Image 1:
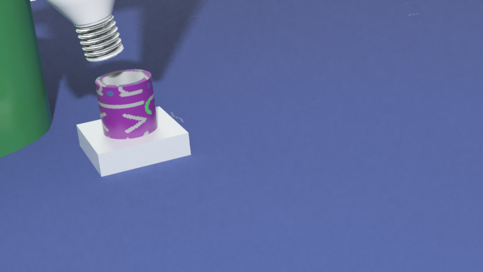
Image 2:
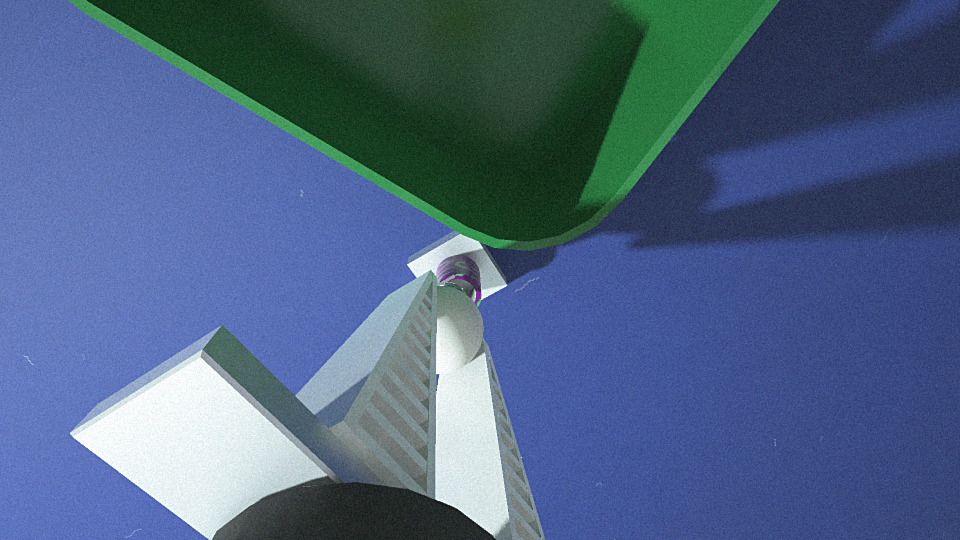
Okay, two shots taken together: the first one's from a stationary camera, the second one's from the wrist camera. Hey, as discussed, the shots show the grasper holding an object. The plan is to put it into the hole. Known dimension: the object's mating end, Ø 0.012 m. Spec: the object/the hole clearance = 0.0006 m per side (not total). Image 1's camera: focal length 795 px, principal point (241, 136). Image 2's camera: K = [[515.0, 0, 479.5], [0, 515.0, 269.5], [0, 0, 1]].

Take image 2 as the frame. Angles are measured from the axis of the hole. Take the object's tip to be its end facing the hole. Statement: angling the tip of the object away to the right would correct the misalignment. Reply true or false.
false

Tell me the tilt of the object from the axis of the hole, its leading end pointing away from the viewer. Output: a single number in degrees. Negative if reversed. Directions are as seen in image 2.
8

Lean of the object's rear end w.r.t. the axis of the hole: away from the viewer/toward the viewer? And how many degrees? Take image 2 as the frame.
toward, 8°

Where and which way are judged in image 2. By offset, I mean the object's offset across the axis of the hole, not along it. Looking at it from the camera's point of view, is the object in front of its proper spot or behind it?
front

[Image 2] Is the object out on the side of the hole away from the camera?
No
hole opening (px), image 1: (123, 78)
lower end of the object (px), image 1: (105, 54)
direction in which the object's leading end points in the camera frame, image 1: [0.24, 0.87, 0.43]
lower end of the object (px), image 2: (449, 298)
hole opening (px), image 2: (457, 295)
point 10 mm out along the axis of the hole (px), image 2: (457, 309)
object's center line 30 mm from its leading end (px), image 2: (438, 333)
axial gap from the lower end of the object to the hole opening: 8.5 mm
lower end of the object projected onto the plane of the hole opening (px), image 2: (450, 286)
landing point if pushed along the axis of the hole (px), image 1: (109, 81)

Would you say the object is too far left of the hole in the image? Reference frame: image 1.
Yes

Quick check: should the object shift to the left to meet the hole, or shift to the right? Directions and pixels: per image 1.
It should shift to the right.
